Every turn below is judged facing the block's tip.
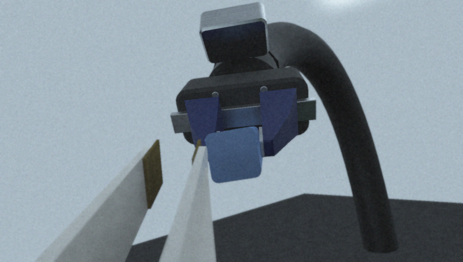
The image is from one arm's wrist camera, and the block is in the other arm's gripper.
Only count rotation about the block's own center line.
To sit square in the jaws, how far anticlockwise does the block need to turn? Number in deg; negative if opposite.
-4
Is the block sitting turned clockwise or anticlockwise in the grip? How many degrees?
4 deg anticlockwise
